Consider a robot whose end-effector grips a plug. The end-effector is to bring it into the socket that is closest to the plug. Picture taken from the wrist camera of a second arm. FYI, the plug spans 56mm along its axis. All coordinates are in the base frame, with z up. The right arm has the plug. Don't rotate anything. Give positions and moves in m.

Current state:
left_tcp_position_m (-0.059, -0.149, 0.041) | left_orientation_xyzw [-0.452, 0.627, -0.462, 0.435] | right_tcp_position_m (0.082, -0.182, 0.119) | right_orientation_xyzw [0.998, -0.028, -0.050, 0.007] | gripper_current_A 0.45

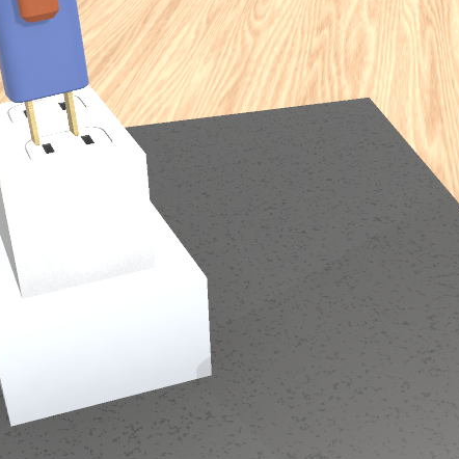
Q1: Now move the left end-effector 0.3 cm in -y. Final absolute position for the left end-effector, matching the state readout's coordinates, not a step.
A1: (-0.059, -0.152, 0.041)
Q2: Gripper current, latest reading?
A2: 0.45 A
